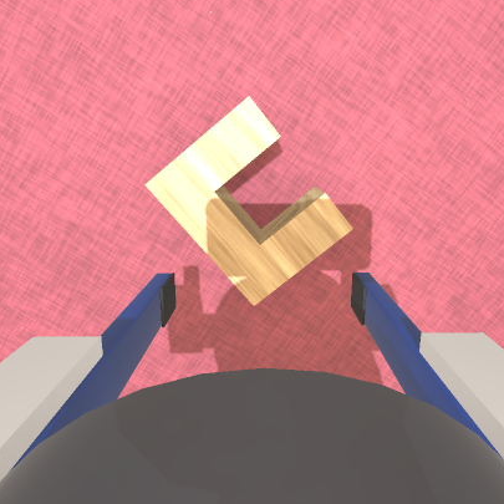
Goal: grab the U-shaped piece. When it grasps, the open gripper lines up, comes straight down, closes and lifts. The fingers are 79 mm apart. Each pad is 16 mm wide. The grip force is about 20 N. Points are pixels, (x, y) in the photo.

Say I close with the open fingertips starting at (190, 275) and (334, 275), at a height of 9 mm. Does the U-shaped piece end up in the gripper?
No
